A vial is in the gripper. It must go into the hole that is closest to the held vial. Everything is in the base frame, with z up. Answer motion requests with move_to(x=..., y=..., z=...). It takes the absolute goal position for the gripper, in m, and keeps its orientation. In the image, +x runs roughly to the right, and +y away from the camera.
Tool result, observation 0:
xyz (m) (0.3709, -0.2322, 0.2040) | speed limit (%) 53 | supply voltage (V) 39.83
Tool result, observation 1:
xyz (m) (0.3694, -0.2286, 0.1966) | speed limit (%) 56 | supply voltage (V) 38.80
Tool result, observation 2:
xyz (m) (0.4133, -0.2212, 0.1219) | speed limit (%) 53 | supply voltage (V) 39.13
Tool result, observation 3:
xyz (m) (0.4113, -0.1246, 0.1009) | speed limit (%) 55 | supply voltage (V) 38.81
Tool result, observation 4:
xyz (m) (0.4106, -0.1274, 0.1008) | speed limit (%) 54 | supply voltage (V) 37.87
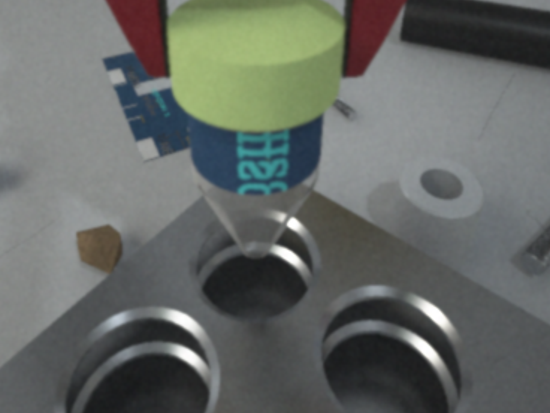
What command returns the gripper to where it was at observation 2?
move_to(x=0.4133, y=-0.2212, z=0.1219)
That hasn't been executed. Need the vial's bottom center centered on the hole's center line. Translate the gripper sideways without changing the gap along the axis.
move_to(x=0.4116, y=-0.1201, z=0.1008)
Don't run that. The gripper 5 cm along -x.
move_to(x=0.3606, y=-0.1274, z=0.1008)
